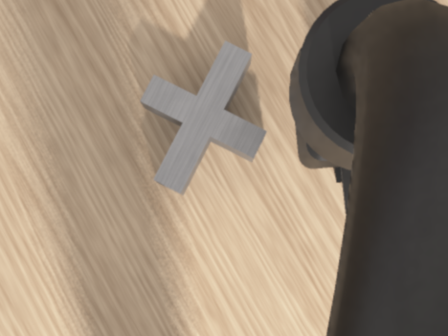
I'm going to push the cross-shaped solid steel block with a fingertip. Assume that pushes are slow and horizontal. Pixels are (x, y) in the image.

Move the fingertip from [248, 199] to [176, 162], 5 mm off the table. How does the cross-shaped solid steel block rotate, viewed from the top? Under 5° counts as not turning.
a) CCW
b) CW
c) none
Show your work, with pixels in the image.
In the image, it goes mostly left.
The center of mass is at [203, 119].
The push's line passes below the center of mass.
Pushing left, below the center of mass, turns it clockwise.
Answer: b
